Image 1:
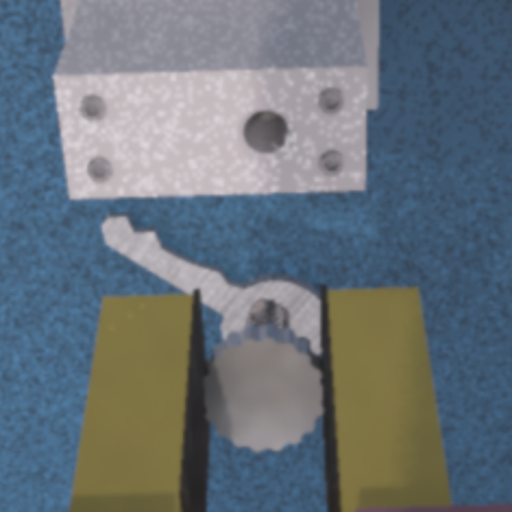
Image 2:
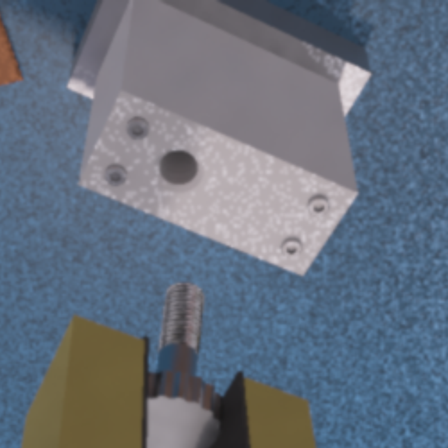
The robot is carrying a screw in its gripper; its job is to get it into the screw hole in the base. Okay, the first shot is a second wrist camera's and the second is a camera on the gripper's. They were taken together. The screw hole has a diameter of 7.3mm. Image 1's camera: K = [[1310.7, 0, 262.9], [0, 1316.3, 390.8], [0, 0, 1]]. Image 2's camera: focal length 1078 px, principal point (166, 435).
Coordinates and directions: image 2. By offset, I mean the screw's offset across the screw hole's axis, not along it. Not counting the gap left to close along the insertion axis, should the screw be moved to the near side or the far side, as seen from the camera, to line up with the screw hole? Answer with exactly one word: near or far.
far

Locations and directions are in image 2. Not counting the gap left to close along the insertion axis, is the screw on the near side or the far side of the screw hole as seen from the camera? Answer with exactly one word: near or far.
near

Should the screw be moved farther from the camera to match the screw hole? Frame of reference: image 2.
Yes

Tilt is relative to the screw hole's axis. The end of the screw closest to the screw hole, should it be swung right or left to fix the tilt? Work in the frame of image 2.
It should be swung left.

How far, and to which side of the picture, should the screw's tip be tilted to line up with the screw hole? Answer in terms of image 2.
3.4° to the left

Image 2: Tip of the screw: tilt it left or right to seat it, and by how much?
Left by 3.4°

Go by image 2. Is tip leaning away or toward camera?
toward

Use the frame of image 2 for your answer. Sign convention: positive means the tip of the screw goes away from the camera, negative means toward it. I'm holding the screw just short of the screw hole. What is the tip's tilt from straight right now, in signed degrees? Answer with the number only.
-10.7

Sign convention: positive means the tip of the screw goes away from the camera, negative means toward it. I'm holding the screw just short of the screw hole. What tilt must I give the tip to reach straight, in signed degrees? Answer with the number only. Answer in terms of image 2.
10.7

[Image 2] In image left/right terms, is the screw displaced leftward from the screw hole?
No
